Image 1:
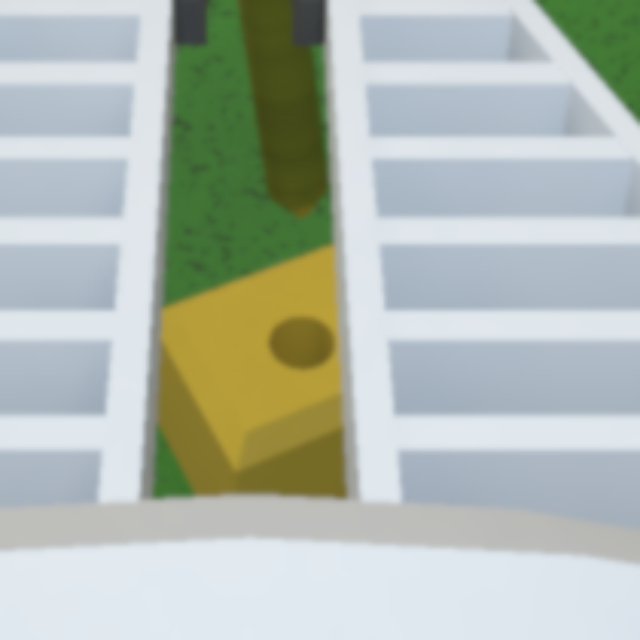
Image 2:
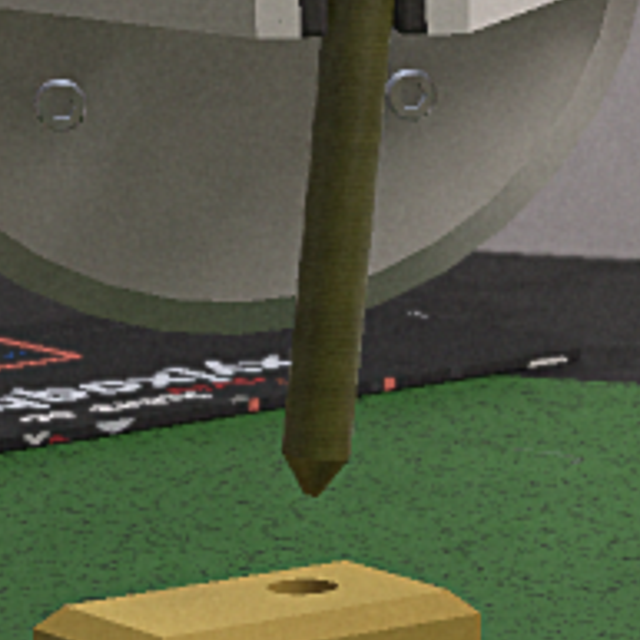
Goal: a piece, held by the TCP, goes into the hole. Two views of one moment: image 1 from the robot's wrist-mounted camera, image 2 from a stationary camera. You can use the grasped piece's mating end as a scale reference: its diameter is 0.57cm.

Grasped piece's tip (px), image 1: [301, 212]
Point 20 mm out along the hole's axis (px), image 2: [297, 351]
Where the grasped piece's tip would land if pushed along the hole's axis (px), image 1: [299, 282]
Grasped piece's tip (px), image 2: [311, 495]
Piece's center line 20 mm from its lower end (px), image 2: [334, 254]
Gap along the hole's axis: 9.2 mm
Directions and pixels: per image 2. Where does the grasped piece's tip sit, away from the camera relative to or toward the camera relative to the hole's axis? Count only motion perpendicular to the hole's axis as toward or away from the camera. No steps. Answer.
Toward
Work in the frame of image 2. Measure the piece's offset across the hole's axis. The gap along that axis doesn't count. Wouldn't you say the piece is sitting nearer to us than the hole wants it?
Yes
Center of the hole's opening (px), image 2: [302, 586]
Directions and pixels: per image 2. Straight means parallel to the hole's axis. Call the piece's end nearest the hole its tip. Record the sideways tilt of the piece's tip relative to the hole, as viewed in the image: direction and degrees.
Left, 7°
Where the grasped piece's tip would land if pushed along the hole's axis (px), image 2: [314, 604]
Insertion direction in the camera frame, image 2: [0.00, 0.98, 0.21]
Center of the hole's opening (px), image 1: [302, 342]
